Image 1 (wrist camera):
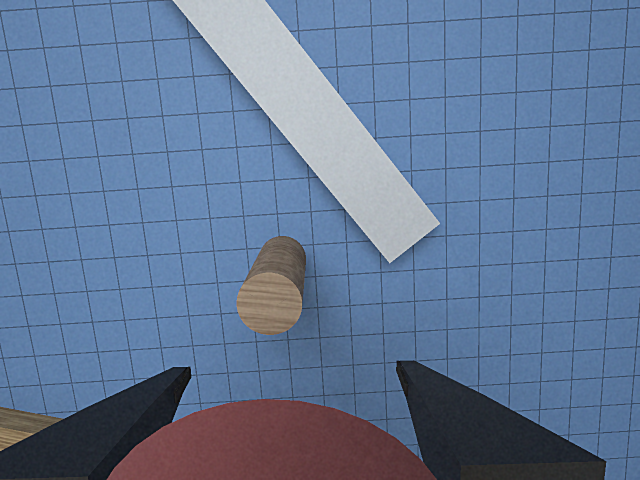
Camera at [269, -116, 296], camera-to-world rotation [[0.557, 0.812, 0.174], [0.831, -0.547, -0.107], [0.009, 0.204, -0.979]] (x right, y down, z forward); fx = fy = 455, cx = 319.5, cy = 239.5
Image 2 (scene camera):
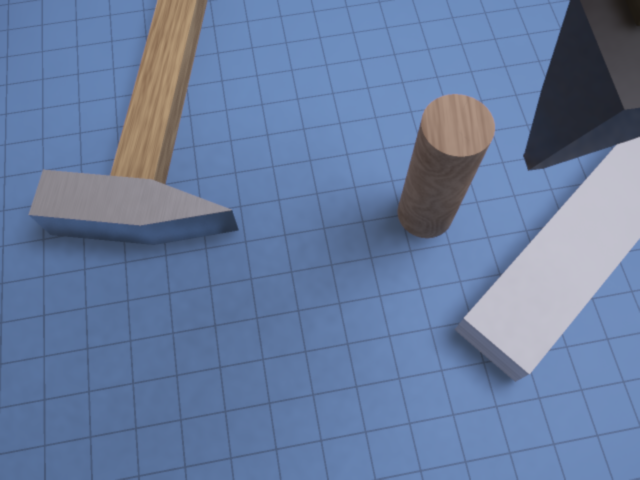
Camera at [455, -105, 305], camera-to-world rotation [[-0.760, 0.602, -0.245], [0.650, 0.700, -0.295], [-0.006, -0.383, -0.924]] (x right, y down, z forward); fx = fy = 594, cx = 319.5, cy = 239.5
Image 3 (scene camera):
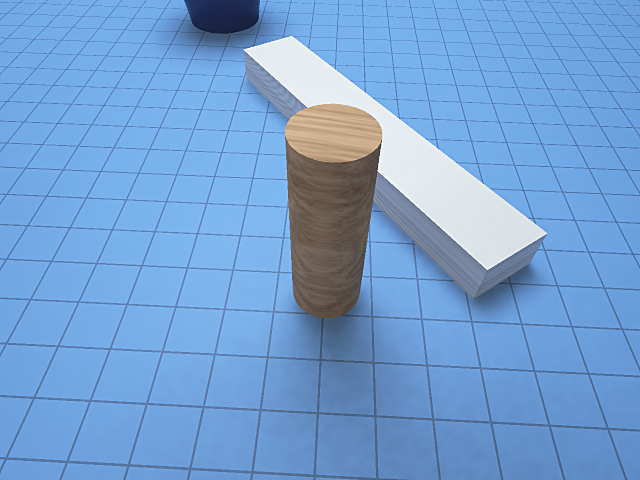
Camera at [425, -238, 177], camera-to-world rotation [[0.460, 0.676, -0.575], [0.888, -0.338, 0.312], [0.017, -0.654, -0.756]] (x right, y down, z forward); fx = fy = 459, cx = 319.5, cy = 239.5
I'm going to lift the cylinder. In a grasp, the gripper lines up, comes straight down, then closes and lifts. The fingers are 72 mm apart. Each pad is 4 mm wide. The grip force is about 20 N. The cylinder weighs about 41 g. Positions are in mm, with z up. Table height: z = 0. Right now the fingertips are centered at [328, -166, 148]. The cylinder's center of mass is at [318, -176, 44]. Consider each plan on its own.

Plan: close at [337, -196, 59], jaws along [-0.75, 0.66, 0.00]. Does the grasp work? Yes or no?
No

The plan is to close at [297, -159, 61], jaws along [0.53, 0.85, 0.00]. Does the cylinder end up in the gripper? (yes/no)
no

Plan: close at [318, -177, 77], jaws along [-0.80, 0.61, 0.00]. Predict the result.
It's held firmly, and lifts cleanly.

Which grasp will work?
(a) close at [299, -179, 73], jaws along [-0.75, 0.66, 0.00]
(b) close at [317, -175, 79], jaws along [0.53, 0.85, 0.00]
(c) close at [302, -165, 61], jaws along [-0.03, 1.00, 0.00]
(b)

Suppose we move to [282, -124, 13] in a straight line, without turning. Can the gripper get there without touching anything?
No
